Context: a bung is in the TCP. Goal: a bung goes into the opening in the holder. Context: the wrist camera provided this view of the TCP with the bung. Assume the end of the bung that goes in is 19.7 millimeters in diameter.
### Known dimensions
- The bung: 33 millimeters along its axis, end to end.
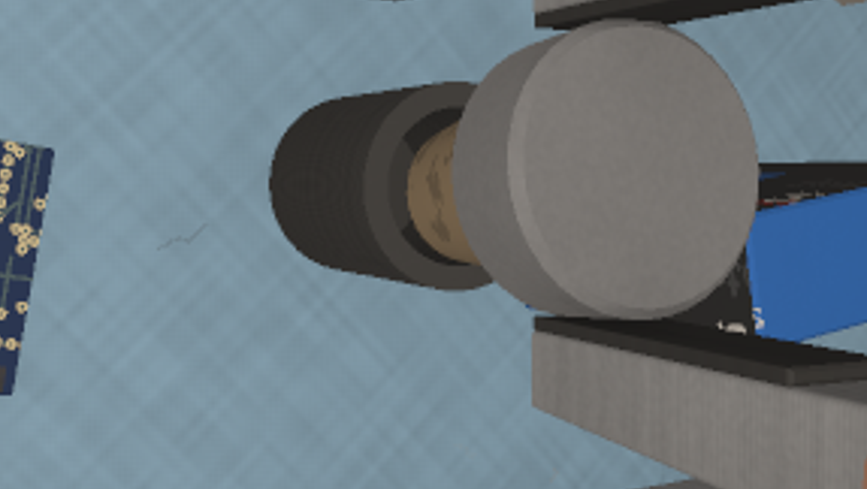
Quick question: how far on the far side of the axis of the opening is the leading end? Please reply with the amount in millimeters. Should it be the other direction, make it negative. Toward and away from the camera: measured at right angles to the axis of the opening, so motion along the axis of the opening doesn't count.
-7.0

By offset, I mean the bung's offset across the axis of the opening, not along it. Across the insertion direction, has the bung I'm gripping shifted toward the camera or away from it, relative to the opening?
It has shifted toward the camera.

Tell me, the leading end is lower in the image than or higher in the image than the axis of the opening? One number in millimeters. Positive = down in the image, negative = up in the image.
0.8

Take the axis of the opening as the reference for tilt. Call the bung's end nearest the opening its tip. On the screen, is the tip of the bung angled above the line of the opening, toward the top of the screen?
No

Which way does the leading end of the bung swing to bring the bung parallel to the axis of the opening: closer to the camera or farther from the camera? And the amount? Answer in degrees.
Closer, 1 degree
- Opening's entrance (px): [459, 186]
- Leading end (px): [469, 193]
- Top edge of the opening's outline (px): [461, 106]
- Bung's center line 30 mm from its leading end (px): [624, 169]
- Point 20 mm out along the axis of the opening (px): [543, 188]
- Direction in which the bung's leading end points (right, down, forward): [-0.39, 0.06, 0.92]
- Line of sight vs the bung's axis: 29 degrees
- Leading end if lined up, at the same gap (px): [521, 187]
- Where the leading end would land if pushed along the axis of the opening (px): [411, 191]
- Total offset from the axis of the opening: 7.0 mm
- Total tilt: 5 degrees
